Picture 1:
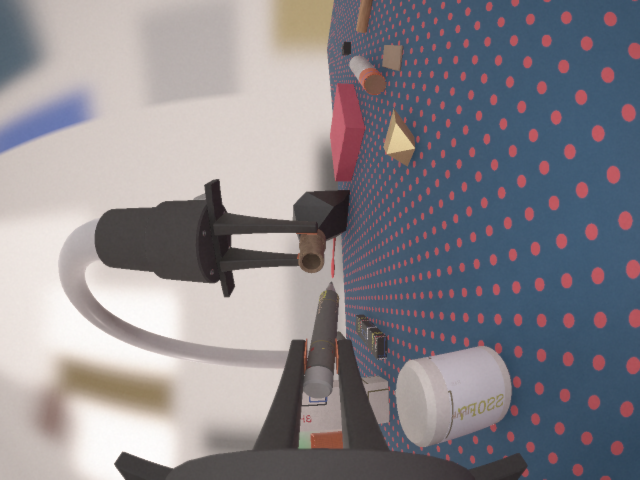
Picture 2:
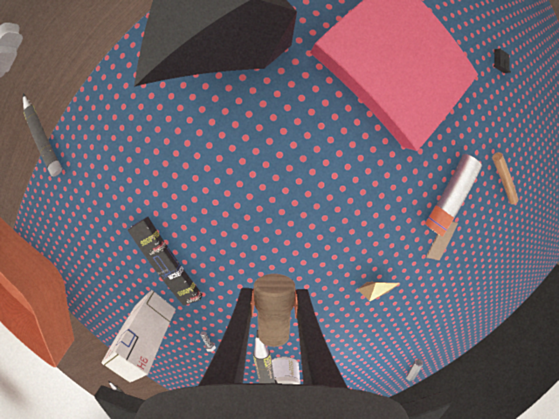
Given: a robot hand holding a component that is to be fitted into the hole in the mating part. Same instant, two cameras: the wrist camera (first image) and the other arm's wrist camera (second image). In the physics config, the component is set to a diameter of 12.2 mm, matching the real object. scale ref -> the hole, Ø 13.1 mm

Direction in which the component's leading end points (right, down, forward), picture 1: [0.09, -0.32, 0.94]
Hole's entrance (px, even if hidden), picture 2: [273, 336]

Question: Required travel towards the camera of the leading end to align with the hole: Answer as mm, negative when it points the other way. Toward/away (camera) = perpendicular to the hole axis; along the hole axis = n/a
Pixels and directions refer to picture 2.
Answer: 14.3

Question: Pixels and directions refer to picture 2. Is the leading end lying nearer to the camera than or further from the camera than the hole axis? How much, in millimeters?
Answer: Further, 14.3 mm
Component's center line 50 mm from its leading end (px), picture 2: [266, 378]

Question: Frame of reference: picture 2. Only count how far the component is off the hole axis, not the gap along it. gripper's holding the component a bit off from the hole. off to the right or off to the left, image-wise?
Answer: to the left

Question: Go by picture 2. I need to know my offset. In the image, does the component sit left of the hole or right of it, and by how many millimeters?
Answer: Left of it, 9.9 mm
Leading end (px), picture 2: [257, 330]
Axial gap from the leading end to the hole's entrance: 8.7 mm
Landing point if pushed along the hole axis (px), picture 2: [257, 320]

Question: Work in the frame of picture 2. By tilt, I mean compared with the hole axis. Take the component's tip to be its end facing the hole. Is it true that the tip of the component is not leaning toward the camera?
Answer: Yes

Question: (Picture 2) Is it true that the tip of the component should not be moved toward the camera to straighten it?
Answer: No
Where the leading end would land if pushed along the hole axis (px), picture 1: [331, 275]
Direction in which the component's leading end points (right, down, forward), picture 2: [-0.08, -0.98, -0.17]
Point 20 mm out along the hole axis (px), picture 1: [310, 278]
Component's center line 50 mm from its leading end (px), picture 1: [325, 325]
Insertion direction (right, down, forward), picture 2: [0.02, -0.97, -0.26]
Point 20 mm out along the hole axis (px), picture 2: [273, 357]

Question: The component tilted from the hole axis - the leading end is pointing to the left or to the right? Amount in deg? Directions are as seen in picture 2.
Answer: Left, 6°

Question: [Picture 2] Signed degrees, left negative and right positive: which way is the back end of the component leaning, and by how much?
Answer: +6°
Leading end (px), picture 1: [331, 282]
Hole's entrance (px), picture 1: [311, 262]

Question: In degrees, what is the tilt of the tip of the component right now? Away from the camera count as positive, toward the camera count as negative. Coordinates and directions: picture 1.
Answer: +6°

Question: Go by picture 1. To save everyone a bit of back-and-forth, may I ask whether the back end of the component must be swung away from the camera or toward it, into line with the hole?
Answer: Away
